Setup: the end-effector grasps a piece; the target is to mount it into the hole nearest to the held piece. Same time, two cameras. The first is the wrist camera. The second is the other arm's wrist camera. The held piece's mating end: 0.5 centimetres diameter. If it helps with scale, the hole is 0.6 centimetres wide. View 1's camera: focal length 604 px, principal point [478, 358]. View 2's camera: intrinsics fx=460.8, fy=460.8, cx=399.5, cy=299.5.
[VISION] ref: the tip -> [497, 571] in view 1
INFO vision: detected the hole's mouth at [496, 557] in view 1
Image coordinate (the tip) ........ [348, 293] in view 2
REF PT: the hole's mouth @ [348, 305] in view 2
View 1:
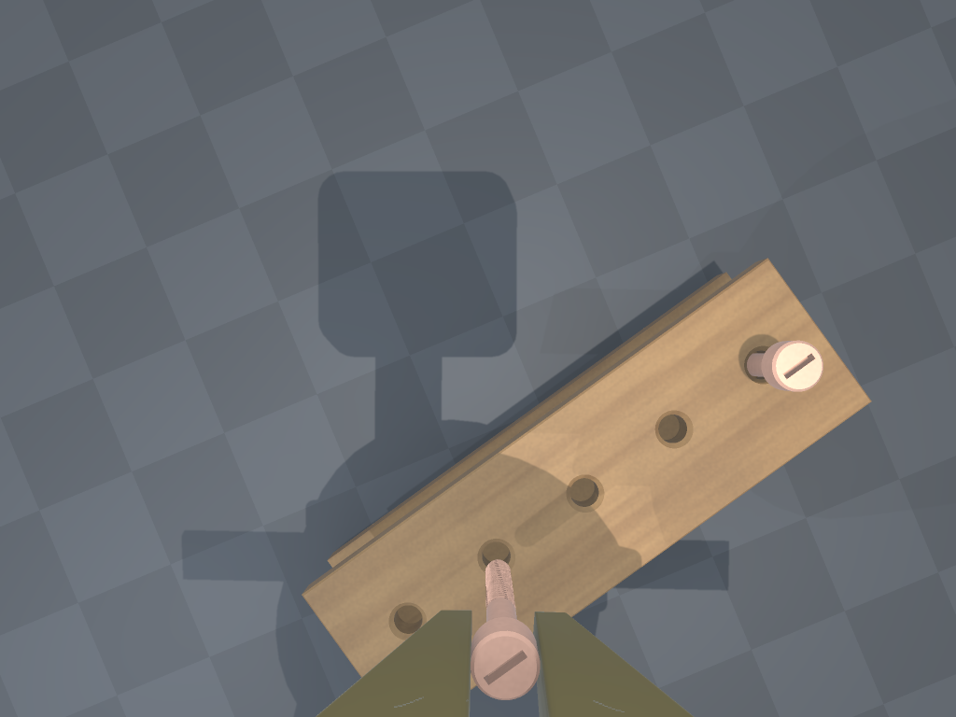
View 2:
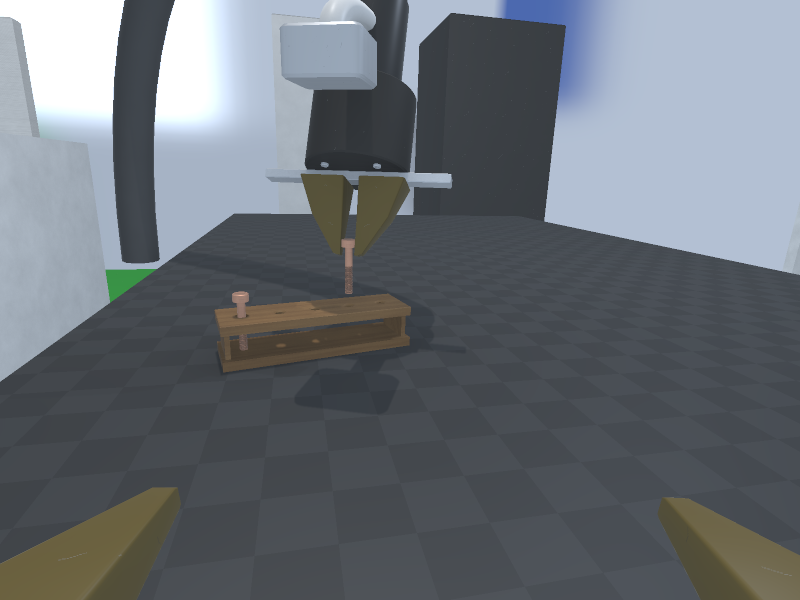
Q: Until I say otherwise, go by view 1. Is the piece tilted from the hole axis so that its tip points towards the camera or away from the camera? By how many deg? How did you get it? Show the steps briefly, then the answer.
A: If it were straight, the piece would be seen about 20° from end-on
It's seen about 20° from end-on
Its tail end leans 20 - 20 = 0°
Answer: 0°

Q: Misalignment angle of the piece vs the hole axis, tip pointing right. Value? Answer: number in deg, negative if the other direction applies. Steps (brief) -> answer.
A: Tip at [497, 571]
30 mm back along its center line: [503, 647]
If it were straight, that would be at [503, 645]
The difference has a component of 0.2 px left
At about 6.94 px/mm, that's 0.2 / 6.94 = 0.0 mm
Its tail end leans asin(0.0 / 30) = 0° that way
Answer: 0

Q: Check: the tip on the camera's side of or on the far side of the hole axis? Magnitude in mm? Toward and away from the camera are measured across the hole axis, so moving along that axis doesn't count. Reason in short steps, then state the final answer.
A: View 1: tip at [497, 571], hole at [496, 557]
View 2: tip at [348, 293], hole at [348, 305]
Let g be the gap along the axis, d the offset away from view 1's camera, and s the offset to the right in view 1
s ≈ 0.1 mm
In view 1 it looks 2.6 mm out along the axis: 0.32 g + 0.95 d = 2.6
In view 2 it looks 8.0 mm out along the axis: 0.96 g + 0.27 d + 0.06 s = 8.0
Solving: g = 8.3 mm, d = -0.1 mm
Answer: 0.1 mm to the camera's side

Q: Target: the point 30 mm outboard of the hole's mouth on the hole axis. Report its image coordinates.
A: [501, 620]

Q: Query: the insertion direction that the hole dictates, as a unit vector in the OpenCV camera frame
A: [0.00, 0.00, 1.00]

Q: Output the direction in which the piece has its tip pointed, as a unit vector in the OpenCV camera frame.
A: [0.00, -0.01, 1.00]

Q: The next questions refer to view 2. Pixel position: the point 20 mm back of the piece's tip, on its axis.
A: [348, 263]

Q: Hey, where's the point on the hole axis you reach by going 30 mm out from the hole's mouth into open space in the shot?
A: [348, 260]

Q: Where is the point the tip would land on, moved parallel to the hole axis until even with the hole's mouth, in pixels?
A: [348, 305]

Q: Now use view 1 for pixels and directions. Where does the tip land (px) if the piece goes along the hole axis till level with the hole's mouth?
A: [496, 557]

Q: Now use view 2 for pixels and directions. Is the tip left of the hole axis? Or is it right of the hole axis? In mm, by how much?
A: 0.1 mm left
